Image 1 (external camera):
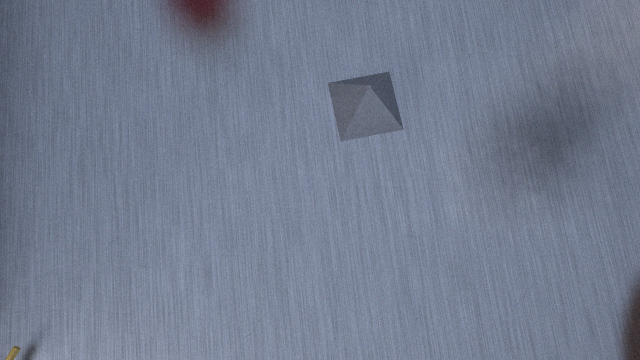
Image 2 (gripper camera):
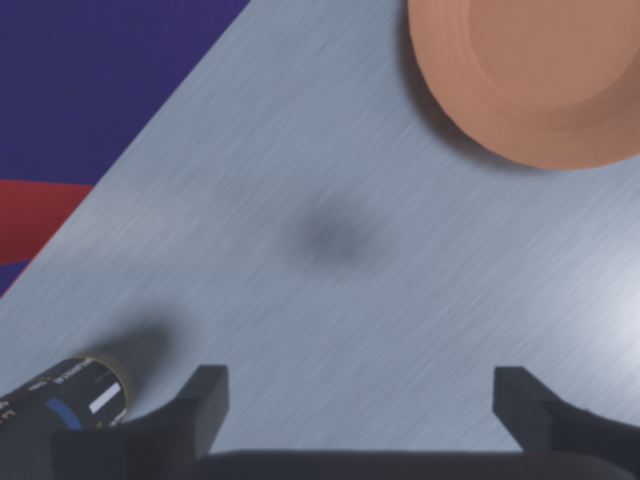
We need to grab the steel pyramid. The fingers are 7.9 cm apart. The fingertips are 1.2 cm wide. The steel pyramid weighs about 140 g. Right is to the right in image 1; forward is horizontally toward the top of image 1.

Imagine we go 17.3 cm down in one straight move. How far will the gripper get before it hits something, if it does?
About 16.0 cm
